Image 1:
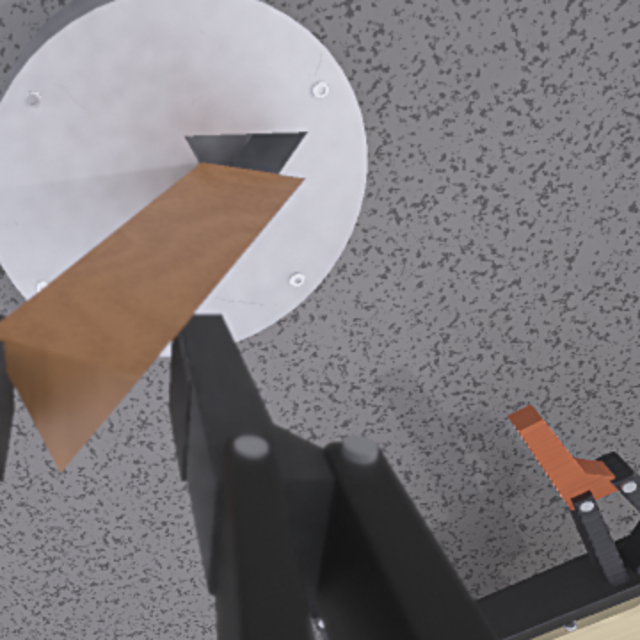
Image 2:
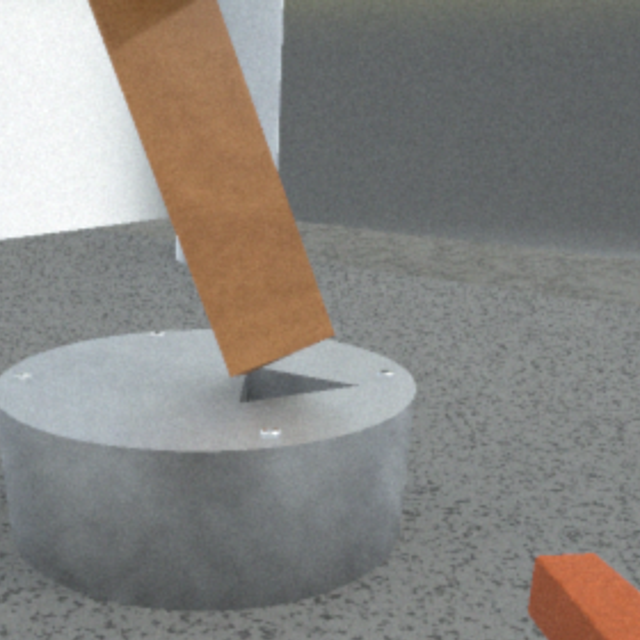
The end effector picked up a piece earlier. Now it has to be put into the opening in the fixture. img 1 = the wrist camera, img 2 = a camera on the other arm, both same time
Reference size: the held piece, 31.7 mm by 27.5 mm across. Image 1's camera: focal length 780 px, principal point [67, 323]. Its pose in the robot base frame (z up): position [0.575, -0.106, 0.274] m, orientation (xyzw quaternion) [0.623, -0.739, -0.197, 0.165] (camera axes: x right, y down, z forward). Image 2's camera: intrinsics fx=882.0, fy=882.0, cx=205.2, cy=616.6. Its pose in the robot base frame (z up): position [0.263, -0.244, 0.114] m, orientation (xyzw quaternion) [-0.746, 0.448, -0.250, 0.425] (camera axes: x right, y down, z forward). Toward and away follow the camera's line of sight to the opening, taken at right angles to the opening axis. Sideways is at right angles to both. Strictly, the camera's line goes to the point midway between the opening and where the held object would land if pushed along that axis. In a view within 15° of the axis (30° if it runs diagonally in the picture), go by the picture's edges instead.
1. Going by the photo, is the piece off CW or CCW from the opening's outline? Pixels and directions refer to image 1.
It's off 2.0° CW.
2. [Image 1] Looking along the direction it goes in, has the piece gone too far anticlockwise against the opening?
No
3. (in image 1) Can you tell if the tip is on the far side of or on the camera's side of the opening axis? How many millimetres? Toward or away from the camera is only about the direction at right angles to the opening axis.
6.5 mm to the far side
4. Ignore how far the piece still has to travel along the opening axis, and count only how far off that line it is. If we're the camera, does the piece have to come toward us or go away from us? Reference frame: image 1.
toward us
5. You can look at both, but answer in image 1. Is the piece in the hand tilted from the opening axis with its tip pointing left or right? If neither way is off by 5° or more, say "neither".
right
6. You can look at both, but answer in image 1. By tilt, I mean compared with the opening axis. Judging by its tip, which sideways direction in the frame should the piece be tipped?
Left
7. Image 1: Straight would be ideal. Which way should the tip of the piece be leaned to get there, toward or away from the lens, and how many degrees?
Toward the lens, 16.9°
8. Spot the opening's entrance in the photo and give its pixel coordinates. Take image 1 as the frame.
[243, 168]
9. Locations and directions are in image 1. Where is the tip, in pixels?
[248, 199]
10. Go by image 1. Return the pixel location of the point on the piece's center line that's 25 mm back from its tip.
[222, 227]
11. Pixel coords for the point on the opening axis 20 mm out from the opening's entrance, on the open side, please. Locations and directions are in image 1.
[256, 191]
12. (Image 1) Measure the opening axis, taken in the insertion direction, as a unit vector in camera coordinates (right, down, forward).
[0.00, -0.50, 0.87]
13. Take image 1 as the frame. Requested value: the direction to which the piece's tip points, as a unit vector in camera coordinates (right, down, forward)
[0.47, -0.43, 0.77]
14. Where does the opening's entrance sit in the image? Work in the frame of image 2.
[281, 383]
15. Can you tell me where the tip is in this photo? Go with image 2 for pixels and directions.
[270, 362]
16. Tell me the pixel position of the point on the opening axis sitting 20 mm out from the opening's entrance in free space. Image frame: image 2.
[284, 310]
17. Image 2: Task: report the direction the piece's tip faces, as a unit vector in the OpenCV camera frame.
[0.37, 0.91, 0.20]
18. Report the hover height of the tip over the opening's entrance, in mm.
7.7
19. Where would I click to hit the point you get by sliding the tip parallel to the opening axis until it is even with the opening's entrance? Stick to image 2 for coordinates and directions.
[269, 390]
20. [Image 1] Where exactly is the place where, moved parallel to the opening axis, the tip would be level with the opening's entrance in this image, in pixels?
[243, 190]
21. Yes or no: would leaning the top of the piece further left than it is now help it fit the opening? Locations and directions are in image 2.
no
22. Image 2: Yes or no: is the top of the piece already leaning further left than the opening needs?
yes
